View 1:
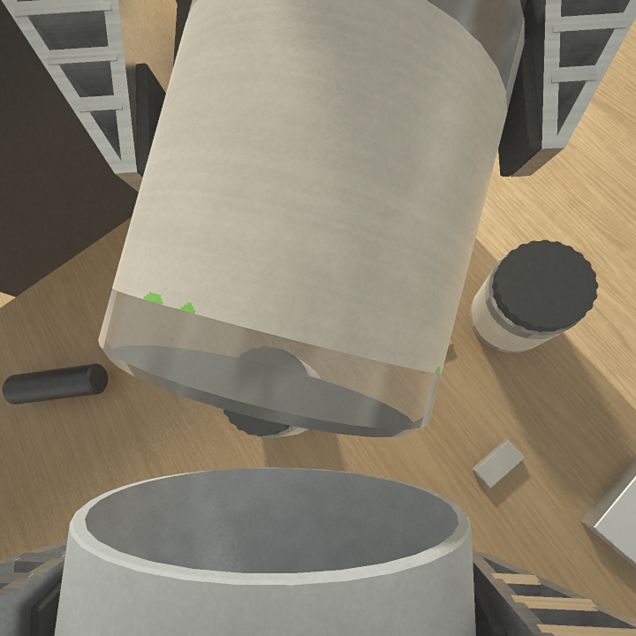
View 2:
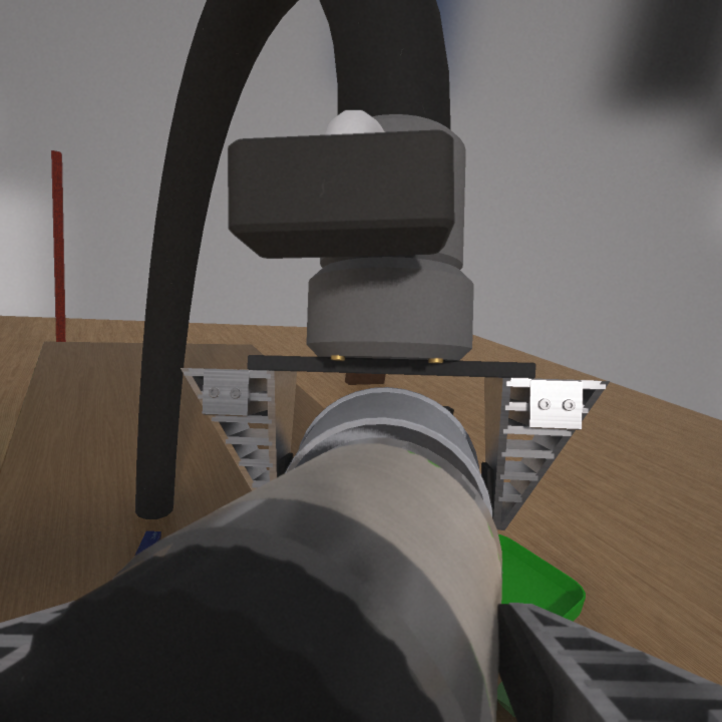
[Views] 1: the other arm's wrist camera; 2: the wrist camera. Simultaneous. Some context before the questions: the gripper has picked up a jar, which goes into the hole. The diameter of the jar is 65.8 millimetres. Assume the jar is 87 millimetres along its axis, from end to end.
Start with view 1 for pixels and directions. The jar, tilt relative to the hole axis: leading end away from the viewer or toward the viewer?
away
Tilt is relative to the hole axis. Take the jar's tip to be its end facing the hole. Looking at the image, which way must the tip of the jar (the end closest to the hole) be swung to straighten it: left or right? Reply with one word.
right
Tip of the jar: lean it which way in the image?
Right
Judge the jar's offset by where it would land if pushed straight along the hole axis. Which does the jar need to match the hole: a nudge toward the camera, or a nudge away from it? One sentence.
It needs a nudge away from the camera.
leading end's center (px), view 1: [269, 382]
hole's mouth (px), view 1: [279, 499]
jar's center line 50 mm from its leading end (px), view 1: [329, 155]
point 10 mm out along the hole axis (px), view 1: [281, 450]
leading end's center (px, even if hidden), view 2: [386, 547]
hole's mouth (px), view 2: [381, 522]
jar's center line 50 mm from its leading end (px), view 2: [316, 654]
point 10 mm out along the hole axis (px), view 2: [380, 538]
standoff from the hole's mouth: 2.43 cm
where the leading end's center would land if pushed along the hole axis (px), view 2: [389, 506]
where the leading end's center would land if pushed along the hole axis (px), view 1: [263, 506]
